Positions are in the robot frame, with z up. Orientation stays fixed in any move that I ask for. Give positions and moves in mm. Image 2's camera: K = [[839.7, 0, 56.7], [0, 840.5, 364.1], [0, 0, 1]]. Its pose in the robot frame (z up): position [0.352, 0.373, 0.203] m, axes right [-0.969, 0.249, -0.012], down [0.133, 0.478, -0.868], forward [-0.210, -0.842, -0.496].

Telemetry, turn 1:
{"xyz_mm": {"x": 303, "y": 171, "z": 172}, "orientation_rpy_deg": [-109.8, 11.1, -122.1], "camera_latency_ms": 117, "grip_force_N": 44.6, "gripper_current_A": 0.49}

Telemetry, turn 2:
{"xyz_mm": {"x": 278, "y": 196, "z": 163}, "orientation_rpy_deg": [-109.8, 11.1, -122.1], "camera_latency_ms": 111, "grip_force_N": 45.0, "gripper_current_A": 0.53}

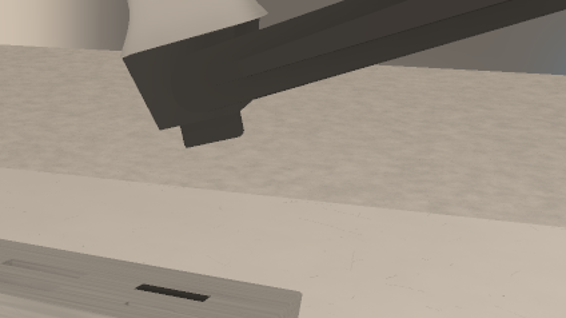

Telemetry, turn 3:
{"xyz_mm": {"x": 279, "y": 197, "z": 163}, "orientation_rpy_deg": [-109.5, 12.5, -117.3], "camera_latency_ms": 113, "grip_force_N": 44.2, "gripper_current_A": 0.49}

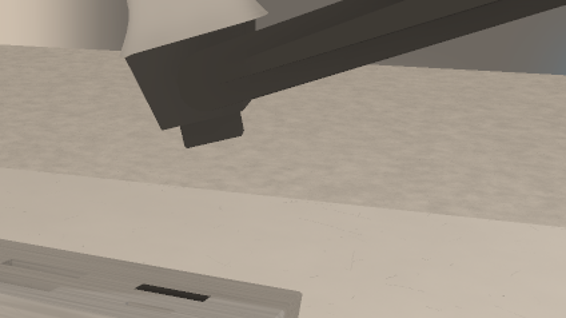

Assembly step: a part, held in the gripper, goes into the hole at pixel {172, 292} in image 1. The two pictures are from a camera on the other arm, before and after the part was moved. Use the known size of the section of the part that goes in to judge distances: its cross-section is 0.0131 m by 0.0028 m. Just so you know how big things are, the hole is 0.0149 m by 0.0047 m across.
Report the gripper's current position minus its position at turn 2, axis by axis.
{"x": 1, "y": 1, "z": 0}

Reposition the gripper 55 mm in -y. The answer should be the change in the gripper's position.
{"x": 0, "y": -55, "z": 0}
